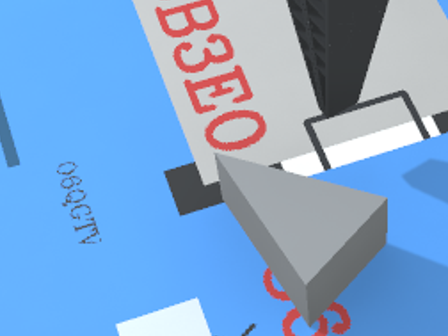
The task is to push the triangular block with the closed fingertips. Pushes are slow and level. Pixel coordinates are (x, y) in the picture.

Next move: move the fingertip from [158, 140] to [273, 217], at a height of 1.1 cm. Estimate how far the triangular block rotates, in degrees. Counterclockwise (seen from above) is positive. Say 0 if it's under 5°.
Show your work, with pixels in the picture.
In the picture, it goes mostly right.
The center of mass is at [303, 233]. Projected to the push's height, it's at [304, 237].
The push's line passes through the center of mass.
Pushing right, through the center of mass, slides it with almost no turn.
Answer: 0
